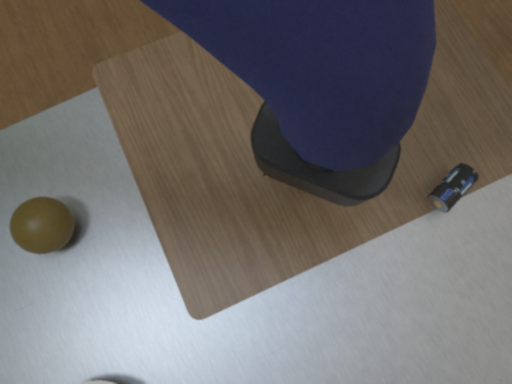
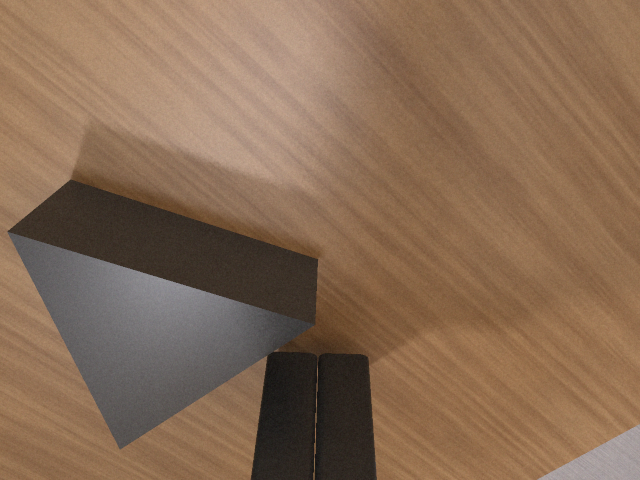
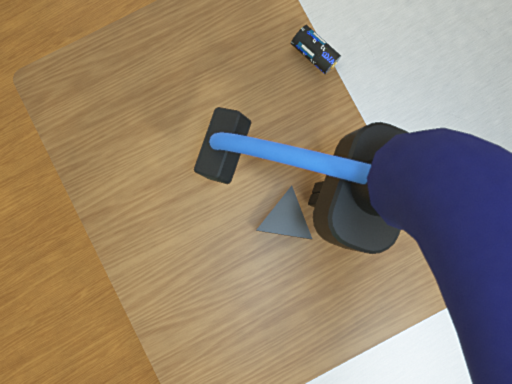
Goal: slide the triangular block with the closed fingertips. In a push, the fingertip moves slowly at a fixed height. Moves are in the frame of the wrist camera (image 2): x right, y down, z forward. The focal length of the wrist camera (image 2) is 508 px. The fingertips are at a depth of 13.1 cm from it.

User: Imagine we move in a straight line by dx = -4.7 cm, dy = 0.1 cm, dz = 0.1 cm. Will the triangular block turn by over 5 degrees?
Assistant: Yes.

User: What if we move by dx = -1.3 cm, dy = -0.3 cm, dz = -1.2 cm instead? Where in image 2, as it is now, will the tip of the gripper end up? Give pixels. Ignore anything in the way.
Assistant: (261, 365)
